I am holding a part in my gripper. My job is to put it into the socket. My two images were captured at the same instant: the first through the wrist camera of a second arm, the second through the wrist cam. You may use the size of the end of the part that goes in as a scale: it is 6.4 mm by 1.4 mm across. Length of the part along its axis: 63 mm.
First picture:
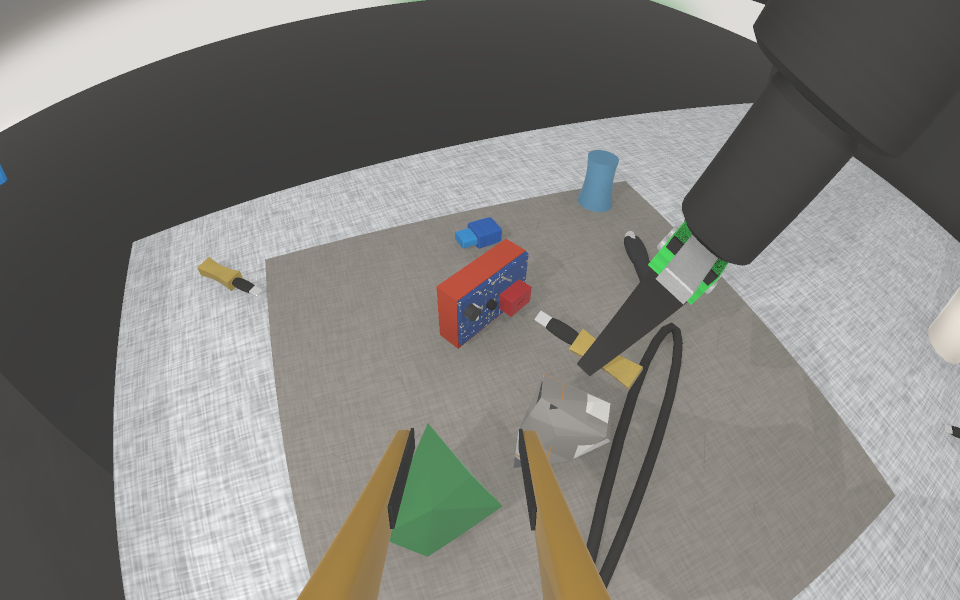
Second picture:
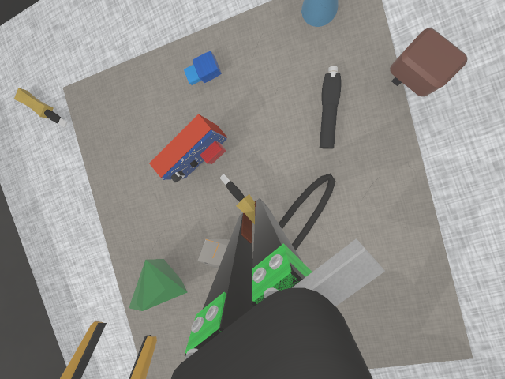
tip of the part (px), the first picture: (537, 315)
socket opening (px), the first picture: (521, 301)
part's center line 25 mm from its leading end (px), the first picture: (575, 339)
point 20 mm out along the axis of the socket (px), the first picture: (548, 320)
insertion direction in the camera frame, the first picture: [-0.73, -0.50, 0.46]
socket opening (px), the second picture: (216, 157)
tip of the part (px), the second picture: (221, 175)
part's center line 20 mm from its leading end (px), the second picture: (237, 194)
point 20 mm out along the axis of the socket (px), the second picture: (231, 175)
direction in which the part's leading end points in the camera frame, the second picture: [-0.66, -0.75, 0.06]
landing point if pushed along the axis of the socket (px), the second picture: (209, 161)
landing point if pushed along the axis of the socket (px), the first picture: (515, 300)

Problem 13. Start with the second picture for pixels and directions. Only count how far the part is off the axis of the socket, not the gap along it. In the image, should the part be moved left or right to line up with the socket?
Right

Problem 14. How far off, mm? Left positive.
6.9 mm

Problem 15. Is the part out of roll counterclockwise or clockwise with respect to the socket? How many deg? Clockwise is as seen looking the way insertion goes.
Unclear from this view: somewhere between 19° counterclockwise and 49° counterclockwise. I'd look again from closer, or from another side.

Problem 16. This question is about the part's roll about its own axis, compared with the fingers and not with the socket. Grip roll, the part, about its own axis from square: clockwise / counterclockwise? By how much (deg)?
Unclear from this view: somewhere between 23° counterclockwise and 54° counterclockwise. I'd look again from closer, or from another side.

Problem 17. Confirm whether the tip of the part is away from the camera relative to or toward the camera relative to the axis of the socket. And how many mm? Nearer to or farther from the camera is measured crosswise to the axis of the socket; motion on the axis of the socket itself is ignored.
3.9 mm toward

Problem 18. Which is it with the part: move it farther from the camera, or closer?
Move it farther from the camera, 3.9 mm.

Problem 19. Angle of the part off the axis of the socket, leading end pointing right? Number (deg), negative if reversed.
-1
